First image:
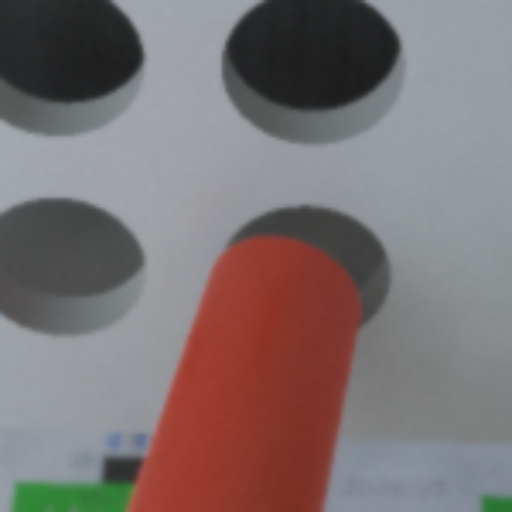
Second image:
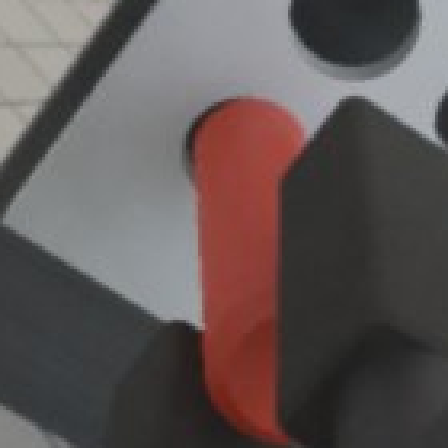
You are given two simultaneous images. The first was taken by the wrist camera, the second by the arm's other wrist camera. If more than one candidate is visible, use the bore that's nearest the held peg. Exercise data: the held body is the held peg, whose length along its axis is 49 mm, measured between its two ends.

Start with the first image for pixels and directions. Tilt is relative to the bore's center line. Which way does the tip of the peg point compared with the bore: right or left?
Right

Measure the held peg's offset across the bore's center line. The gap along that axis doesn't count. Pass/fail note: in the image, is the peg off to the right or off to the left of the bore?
Off to the left

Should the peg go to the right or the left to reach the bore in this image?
The right

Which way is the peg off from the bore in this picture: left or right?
left
